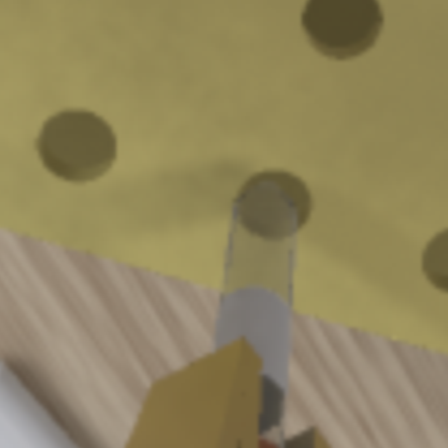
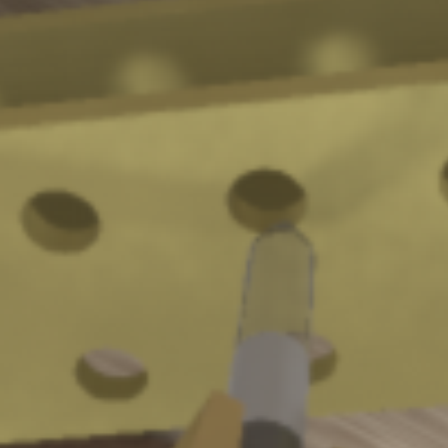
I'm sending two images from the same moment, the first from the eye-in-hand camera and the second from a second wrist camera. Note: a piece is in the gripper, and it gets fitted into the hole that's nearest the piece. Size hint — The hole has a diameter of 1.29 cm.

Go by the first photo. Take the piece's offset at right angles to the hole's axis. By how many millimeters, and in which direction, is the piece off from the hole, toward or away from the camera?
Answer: 4.3 mm toward the camera
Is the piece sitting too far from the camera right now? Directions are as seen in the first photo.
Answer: No
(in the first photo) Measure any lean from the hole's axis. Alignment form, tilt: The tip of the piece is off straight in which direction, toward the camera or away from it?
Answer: The tip is off straight by 6° toward the camera.
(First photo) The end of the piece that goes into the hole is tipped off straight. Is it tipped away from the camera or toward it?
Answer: toward
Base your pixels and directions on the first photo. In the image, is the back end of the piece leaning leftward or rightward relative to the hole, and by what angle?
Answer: Leftward, 4°
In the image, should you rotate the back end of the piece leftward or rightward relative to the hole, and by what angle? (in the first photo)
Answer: Rightward, 4°
